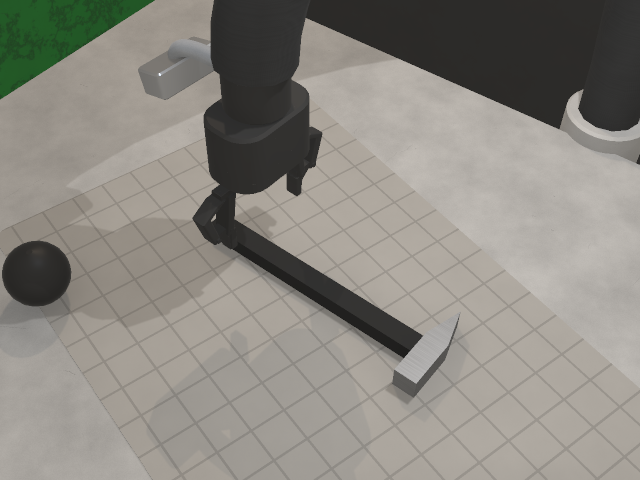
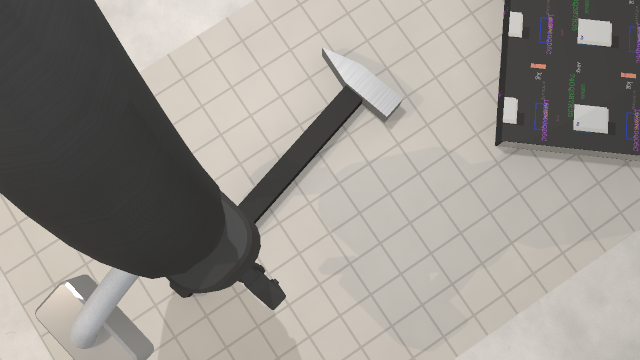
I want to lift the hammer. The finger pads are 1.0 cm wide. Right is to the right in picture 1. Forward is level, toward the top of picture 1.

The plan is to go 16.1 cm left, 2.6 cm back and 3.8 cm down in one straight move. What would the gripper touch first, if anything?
The ball
